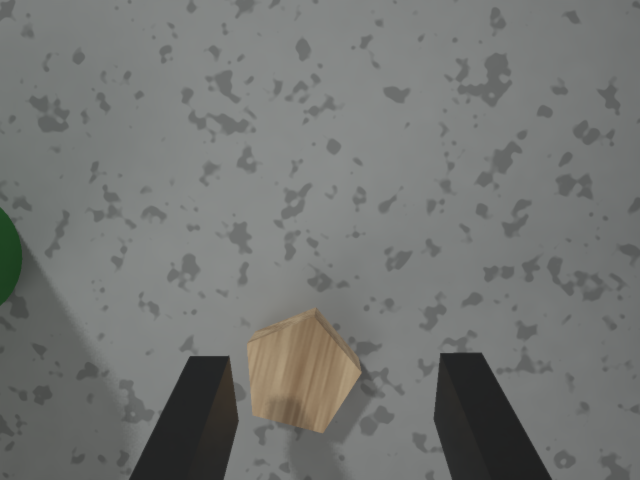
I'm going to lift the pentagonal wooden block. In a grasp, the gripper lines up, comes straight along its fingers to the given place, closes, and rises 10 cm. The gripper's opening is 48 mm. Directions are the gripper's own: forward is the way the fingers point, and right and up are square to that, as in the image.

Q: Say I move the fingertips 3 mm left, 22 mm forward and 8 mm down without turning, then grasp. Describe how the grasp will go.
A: It slips out as the fingers close.

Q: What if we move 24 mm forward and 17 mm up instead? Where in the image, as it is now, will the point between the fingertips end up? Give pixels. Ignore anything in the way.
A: (332, 274)

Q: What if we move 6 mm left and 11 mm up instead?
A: (307, 347)

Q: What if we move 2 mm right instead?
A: (343, 382)
